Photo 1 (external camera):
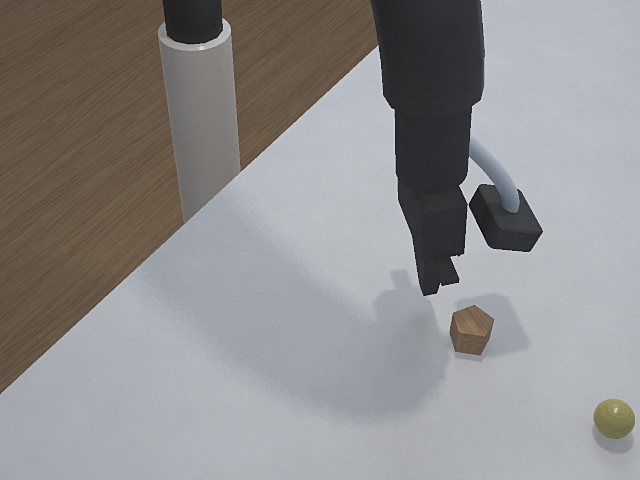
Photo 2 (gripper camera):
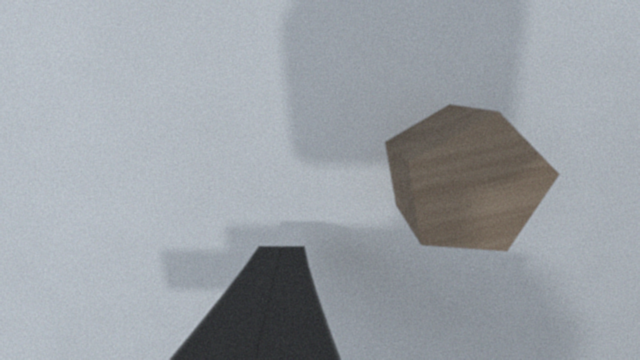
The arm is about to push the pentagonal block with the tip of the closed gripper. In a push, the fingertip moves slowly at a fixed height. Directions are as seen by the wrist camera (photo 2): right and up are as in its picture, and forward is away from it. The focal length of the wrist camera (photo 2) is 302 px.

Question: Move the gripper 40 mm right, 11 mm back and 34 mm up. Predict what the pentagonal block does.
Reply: It slides, and turns clockwise by about 30° (seen from above).

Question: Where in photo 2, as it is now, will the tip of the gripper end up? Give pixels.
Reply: [436, 139]

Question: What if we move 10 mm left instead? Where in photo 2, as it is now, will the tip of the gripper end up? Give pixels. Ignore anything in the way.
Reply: [247, 262]

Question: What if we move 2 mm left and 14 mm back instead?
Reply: [269, 277]

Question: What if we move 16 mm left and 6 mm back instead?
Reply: [221, 268]
